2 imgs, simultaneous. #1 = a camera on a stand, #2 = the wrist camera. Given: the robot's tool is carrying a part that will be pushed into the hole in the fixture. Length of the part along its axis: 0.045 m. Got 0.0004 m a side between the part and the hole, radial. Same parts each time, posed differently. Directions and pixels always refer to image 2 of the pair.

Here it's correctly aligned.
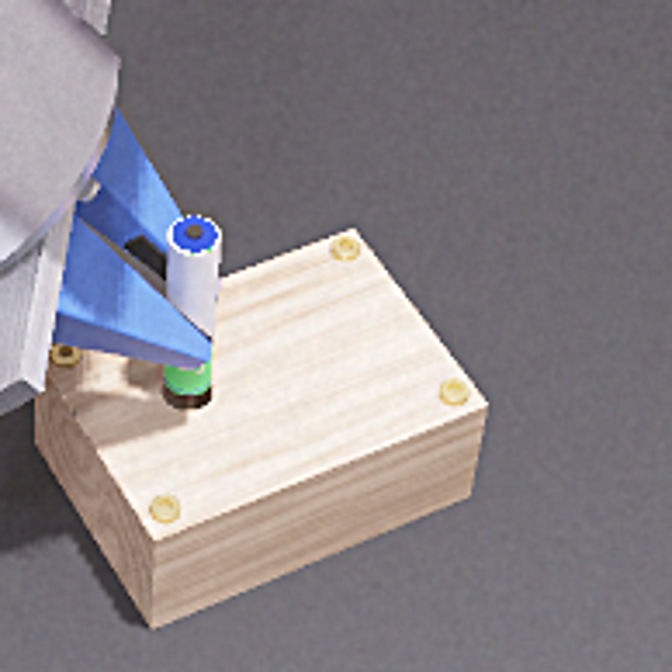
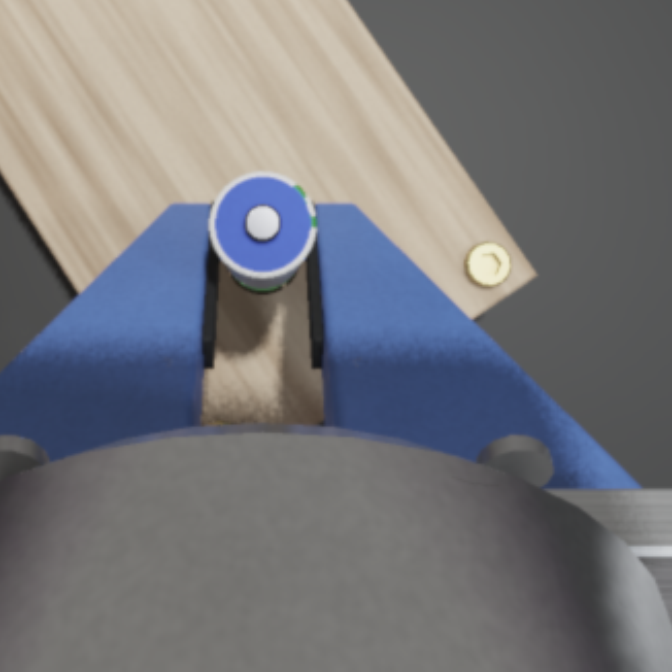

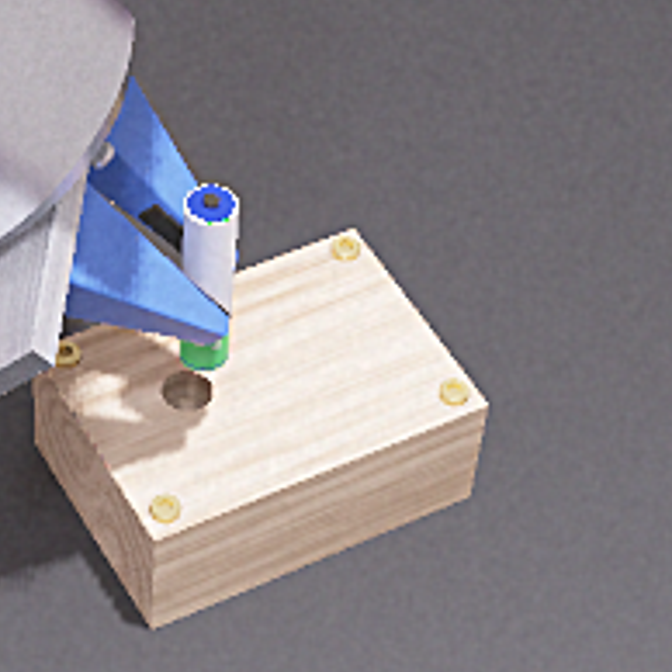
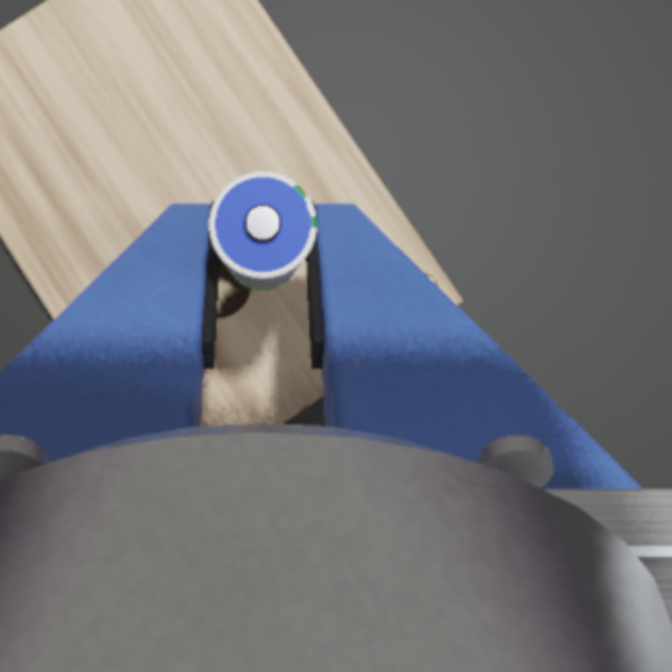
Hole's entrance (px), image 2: [217, 284]
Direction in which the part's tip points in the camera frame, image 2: [0.00, 0.09, 1.00]
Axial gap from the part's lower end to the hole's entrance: 21.1 mm
